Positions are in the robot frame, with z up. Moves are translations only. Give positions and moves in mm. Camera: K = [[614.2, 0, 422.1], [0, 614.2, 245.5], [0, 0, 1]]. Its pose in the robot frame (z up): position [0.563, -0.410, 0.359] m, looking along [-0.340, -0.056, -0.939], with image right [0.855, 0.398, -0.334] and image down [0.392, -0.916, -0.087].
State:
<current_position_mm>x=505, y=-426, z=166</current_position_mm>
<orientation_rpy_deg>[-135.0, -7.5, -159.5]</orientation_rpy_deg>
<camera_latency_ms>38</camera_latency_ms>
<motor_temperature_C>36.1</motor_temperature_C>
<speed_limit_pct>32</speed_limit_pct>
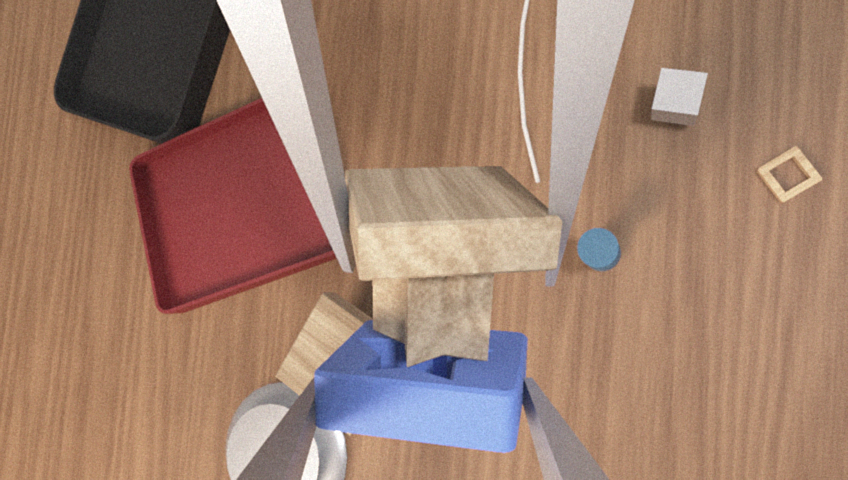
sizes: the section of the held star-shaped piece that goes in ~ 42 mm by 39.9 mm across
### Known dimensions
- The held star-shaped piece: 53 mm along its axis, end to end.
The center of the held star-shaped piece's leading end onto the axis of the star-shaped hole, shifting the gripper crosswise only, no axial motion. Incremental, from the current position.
x=-3, y=-3, z=5
